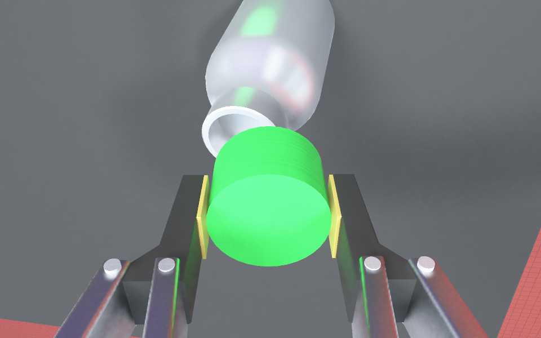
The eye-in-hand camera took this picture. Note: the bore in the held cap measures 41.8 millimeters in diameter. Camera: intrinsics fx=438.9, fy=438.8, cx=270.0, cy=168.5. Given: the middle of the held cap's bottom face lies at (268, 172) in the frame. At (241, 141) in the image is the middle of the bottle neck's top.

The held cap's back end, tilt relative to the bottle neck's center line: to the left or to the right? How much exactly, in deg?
right, 9°

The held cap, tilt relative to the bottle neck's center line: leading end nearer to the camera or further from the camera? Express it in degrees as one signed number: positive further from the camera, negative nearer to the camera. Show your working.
Leading end at (268, 172)
30 mm back along its center line: (268, 222)
If it were straight, that would be at (251, 229)
The difference has a component of 9.7 px nearer to the camera
At about 1.69 px/mm, that's 9.7 / 1.69 = 5.7 mm
Its back end leans asin(5.7 / 30) = 11° that way, so its leading end points further from the camera
Final answer: 11

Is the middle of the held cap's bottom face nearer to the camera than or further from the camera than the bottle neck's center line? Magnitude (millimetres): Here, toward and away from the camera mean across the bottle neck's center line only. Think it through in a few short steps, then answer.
Leading end at (268, 172), bottle neck at (241, 141)
Gap along the axis ≈ 33.0 mm
Pushed straight on, it lands at (282, 123)
Its miss has a component of 30.8 px nearer to the camera
Scale that way ≈ 1.57 px/mm
Offset = 30.8 / 1.57 = 19.6 mm
Final answer: nearer, 19.6 mm

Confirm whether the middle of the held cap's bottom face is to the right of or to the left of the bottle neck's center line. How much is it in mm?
right, 15.9 mm

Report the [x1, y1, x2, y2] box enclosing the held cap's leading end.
[214, 125, 321, 212]

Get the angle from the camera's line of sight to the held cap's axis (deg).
37°

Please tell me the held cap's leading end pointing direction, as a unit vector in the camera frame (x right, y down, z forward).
[-0.01, -0.59, 0.81]

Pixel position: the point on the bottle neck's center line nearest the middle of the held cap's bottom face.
(222, 189)

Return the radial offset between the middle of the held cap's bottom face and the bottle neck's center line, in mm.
25.3 mm
